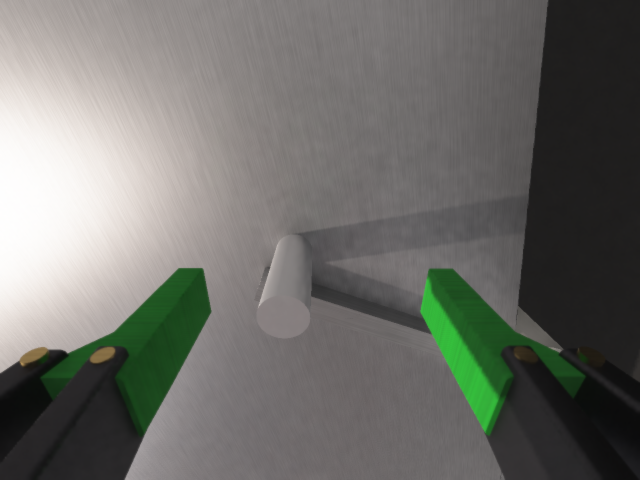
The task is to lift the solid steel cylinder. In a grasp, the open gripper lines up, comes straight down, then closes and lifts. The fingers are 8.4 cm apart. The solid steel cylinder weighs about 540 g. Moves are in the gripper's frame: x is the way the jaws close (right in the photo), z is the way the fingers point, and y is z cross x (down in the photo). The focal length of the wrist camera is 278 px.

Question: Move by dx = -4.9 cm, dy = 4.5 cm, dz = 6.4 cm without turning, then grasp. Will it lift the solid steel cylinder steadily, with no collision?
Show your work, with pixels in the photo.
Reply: Open fingertips: (177, 292) and (305, 292)
Their height above the table: 6.4 cm
Way in: a finger hits the solid steel cylinder at (306, 328).
Answer: No.
